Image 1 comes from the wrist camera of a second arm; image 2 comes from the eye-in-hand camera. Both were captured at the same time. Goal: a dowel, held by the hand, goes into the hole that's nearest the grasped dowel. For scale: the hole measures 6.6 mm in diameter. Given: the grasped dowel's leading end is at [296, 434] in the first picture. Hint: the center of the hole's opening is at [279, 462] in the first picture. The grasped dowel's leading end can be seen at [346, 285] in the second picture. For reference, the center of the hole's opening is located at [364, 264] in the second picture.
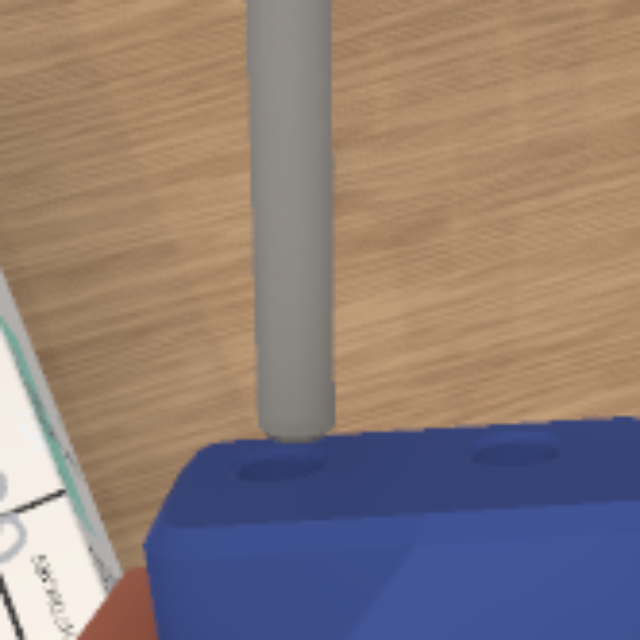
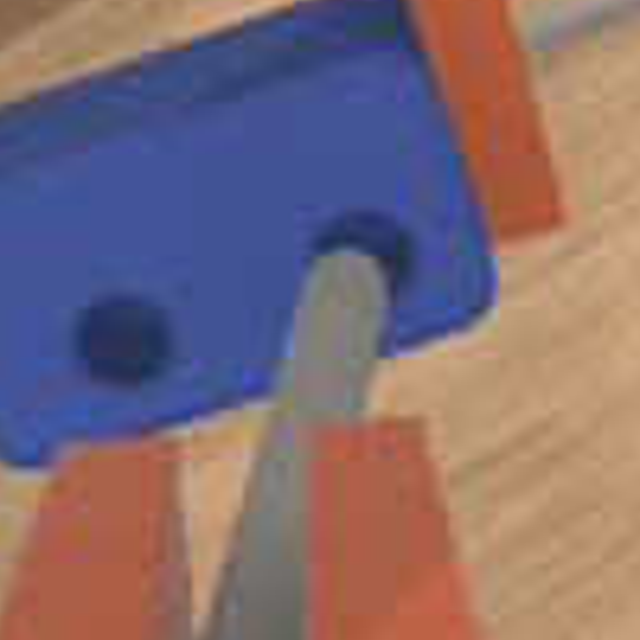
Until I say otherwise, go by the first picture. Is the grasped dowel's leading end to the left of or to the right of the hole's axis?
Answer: right
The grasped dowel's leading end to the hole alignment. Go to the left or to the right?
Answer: left
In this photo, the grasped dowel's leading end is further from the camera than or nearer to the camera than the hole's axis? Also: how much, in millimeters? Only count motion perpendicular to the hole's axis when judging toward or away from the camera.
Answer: further, 0.1 mm
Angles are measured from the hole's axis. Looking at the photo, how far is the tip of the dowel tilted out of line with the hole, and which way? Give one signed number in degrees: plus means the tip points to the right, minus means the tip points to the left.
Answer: -5.1°
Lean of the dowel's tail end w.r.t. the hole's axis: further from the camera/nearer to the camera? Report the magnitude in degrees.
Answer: nearer, 2.0 degrees
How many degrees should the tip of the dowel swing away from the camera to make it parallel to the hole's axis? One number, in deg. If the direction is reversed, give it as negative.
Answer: -2.0
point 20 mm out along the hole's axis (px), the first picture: [247, 196]
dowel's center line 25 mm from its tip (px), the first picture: [290, 92]
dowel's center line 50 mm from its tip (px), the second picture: [268, 611]
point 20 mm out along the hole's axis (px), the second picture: [372, 364]
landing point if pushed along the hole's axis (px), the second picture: [346, 276]
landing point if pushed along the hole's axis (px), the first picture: [299, 459]
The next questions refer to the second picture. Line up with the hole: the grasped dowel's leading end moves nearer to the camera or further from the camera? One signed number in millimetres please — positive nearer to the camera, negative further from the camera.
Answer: +0.8
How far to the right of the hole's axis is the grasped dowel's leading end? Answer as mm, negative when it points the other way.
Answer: -1.3
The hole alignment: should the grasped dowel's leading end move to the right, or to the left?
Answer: right
